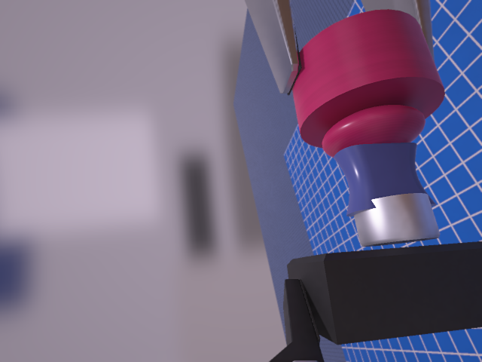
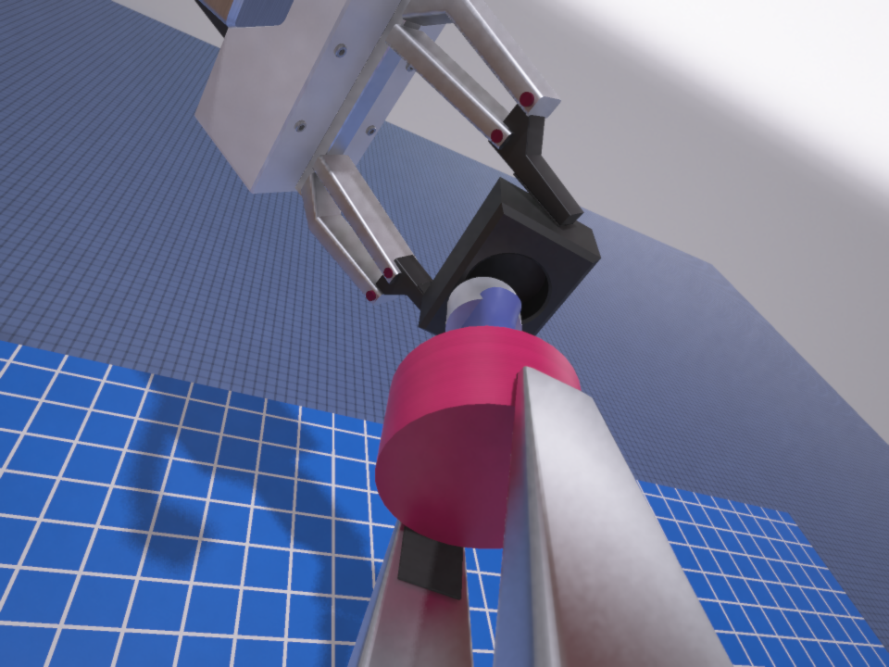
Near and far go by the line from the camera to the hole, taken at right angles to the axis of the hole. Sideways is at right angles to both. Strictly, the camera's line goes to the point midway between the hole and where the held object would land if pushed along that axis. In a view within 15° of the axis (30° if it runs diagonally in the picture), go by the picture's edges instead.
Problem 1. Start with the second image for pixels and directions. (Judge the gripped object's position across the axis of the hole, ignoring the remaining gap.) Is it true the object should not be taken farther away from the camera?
Yes
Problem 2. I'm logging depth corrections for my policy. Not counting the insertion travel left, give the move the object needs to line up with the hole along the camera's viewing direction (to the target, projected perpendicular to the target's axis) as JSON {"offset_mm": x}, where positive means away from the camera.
{"offset_mm": -4.3}
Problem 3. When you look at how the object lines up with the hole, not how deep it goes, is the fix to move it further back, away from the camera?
No
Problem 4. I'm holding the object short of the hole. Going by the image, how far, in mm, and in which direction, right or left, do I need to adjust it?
8.4 mm, right
